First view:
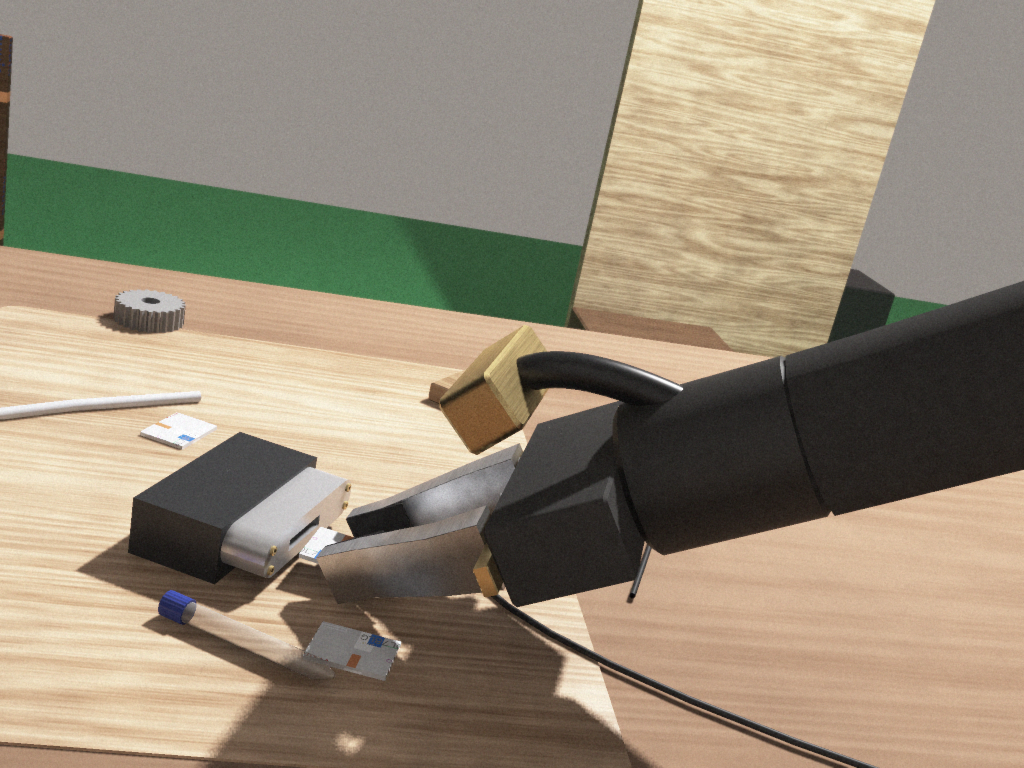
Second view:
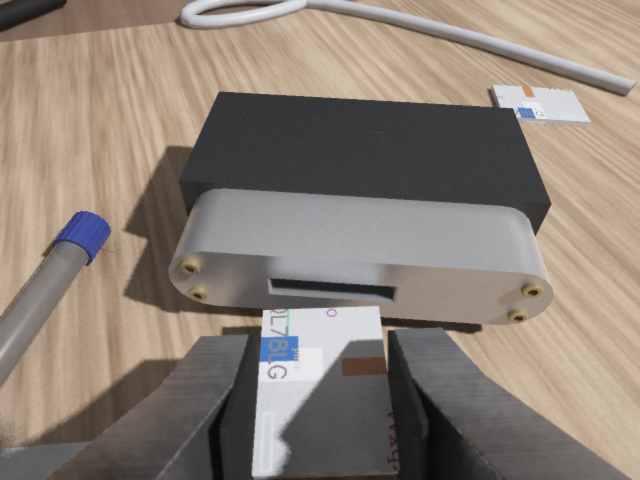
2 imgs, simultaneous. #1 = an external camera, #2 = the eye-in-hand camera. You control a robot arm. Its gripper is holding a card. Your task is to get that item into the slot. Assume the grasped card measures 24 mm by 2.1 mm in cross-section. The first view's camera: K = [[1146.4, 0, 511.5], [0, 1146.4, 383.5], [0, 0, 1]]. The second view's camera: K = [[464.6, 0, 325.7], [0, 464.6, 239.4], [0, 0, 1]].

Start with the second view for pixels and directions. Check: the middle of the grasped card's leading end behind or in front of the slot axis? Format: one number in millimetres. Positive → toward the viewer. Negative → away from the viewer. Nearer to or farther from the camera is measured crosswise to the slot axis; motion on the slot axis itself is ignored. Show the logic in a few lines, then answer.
The second view: leading end at (321, 310), slot at (332, 290)
The first view: leading end at (309, 541), slot at (304, 532)
Let g be the gap along the axis, d the offset away from the second view's camera, and s the offset to the right in the second view
s ≈ -2.1 mm
In the second view it looks 4.3 mm out along the axis: 0.79 g + 0.61 d + 0.01 s = 4.3
In the first view it looks 3.0 mm across the axis (down is positive): 0.87 d - 0.5 s = 3.0
Solving: g = 3.7 mm, d = 2.2 mm
=> -2.2
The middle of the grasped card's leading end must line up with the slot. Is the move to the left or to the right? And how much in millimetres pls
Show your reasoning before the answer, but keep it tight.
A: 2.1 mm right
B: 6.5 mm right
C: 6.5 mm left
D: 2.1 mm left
Leading end at (321, 310), slot at (332, 290)
Gap along the axis ≈ 3.7 mm
Pushed straight in, it lands at (322, 296)
Its miss has a component of 9.8 px to the left
Scale that way ≈ 4.69 px/mm
Offset = 9.8 / 4.69 = 2.1 mm
=> A
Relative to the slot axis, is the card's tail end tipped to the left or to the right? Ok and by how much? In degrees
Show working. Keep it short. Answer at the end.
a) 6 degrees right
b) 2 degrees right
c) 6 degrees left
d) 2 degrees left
Leading end at (321, 310)
30 mm back along its center line: (325, 462)
If it were straight, that would be at (307, 460)
The difference has a component of 18.2 px to the right
At about 6.04 px/mm, that's 18.2 / 6.04 = 3.0 mm
Its tail end leans asin(3.0 / 30) = 6° that way, so its leading end points to the left
=> a
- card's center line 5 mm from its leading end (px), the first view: (320, 545)
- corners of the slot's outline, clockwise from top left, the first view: (290, 540), (319, 515), (318, 524), (289, 549)
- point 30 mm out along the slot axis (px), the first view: (369, 554)
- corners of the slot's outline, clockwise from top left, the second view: (270, 279), (396, 288), (393, 301), (271, 292)
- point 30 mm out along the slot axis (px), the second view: (322, 433)
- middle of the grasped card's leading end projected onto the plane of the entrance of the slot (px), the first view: (301, 538)
